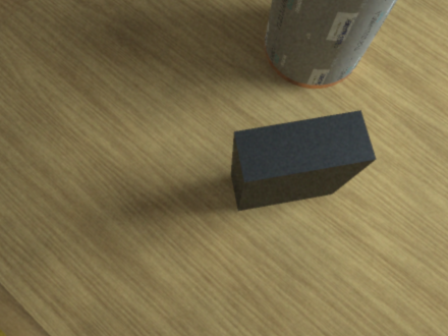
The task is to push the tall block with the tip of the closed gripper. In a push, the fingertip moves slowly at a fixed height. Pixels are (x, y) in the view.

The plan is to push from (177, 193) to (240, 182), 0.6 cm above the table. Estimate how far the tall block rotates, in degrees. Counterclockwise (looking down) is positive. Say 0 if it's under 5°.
0
